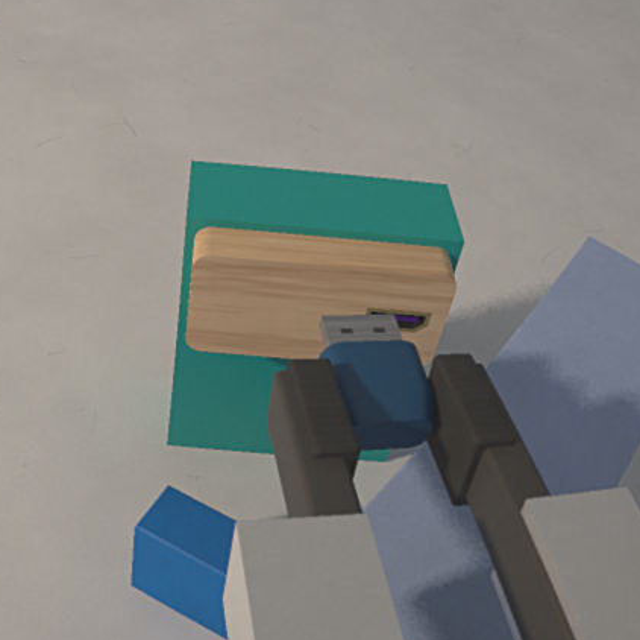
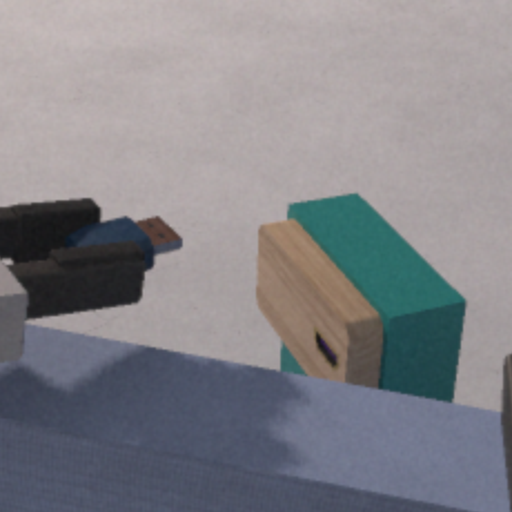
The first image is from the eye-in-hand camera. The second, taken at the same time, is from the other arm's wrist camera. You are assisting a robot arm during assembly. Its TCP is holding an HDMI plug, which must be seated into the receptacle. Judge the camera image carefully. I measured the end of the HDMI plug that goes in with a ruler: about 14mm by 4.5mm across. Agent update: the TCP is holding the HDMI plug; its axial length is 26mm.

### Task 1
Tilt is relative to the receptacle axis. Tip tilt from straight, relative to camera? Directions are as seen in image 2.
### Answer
6.7° away from the camera.
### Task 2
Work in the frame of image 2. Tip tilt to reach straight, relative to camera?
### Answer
6.7° toward the camera.
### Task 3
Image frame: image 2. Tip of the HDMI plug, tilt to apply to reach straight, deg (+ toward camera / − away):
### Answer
6.7°
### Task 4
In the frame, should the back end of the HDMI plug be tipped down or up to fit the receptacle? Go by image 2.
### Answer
up
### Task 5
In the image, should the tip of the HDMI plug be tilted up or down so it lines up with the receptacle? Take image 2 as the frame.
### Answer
down
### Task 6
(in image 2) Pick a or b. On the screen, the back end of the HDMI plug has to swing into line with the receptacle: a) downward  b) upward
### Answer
b
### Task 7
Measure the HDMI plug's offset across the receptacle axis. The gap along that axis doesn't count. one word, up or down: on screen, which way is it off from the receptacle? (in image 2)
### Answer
up
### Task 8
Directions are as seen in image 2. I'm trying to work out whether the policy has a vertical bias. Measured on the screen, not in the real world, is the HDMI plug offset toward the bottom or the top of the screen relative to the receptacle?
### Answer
Top
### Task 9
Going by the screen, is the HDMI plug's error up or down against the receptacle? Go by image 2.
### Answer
The error is up on the screen.
